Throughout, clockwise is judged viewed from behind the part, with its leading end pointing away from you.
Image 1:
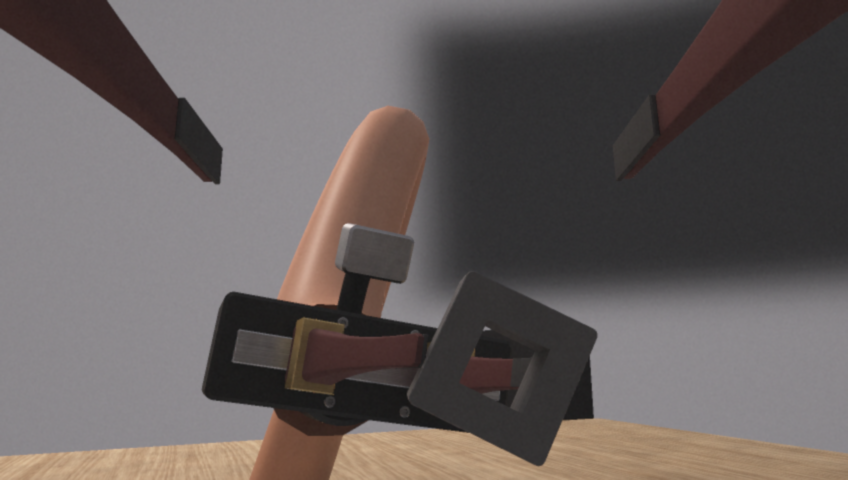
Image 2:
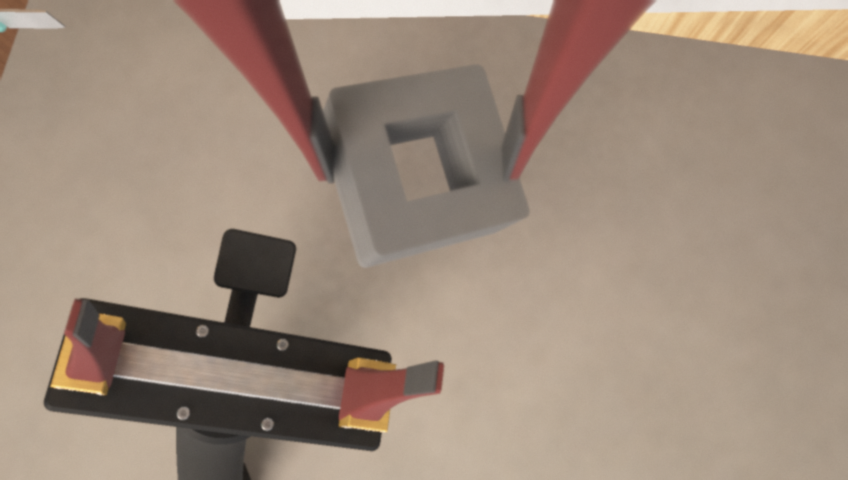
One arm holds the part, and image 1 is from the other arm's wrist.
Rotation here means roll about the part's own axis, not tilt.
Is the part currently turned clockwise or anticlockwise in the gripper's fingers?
Anticlockwise
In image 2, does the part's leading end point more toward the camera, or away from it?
Away
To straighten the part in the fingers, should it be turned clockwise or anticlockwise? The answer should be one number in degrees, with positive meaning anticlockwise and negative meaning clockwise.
-17
